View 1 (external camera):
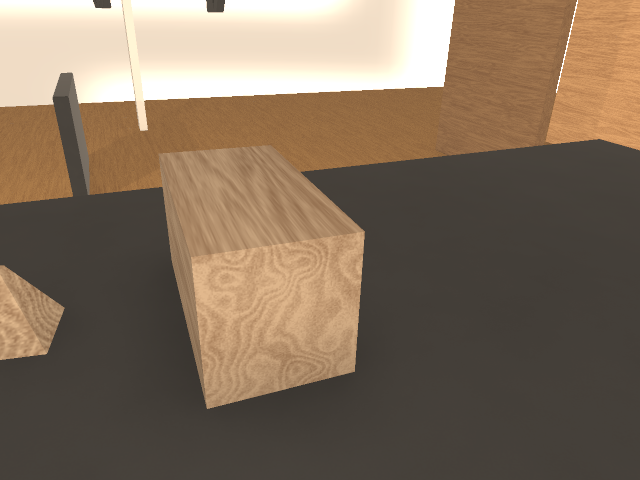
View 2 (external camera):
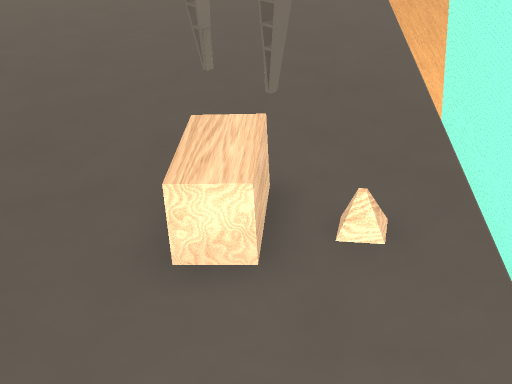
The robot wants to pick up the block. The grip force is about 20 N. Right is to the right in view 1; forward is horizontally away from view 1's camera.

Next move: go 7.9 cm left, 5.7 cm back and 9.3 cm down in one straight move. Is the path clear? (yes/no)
yes
